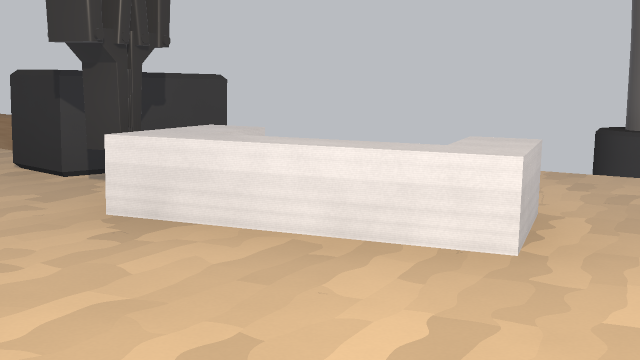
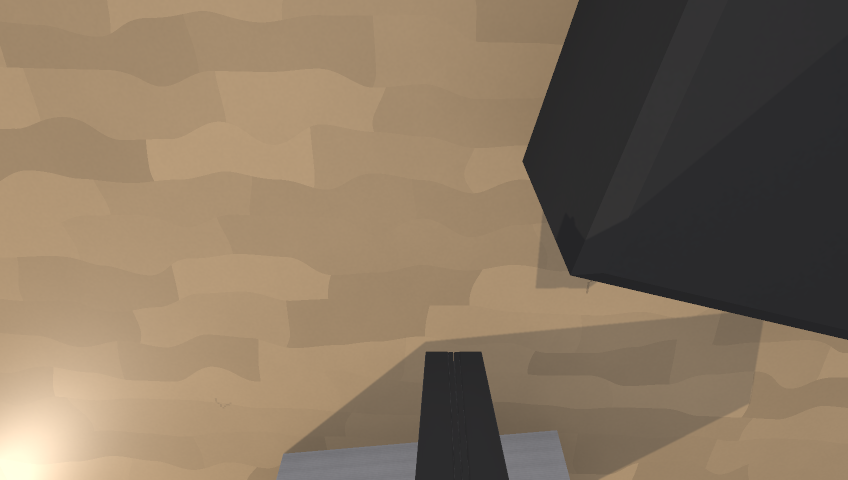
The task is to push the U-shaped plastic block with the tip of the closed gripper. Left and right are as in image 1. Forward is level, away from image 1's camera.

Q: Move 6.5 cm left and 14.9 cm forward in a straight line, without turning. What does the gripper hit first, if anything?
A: The mallet
